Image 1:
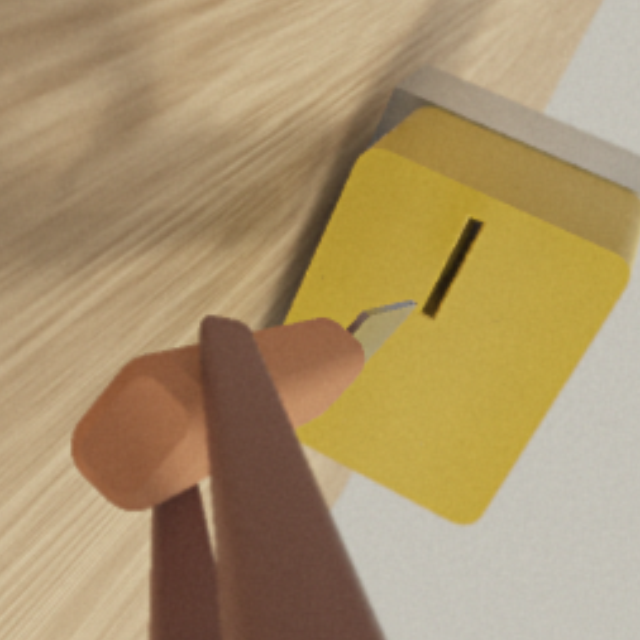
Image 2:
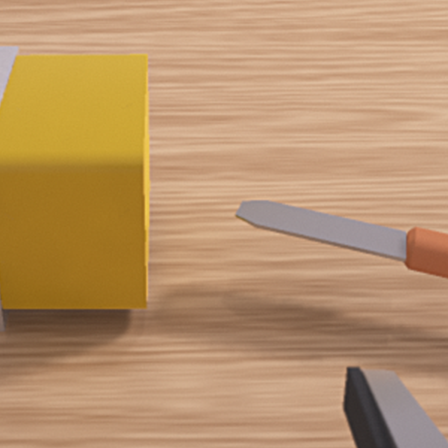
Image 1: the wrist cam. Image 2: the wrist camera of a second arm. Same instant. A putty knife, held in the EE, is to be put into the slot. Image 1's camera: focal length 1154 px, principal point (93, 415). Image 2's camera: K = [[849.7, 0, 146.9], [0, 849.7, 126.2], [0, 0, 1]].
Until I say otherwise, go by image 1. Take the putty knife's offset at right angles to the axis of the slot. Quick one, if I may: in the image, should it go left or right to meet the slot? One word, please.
right
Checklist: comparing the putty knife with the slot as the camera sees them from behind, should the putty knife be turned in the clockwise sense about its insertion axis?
No
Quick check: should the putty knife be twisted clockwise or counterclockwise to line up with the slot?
counterclockwise
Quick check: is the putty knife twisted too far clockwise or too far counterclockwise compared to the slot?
clockwise
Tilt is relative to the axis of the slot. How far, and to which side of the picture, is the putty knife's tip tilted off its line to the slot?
2° to the left
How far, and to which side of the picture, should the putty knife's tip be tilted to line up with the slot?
2° to the right
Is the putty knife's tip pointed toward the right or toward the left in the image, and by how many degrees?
Toward the left, 2°
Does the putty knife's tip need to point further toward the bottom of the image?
No
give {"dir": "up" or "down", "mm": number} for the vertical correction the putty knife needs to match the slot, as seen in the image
{"dir": "up", "mm": 7}
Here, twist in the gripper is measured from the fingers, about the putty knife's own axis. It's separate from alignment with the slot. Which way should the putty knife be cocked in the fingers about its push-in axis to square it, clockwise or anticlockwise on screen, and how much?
anticlockwise, 18°
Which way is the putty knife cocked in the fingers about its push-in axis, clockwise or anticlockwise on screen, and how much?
clockwise, 18°
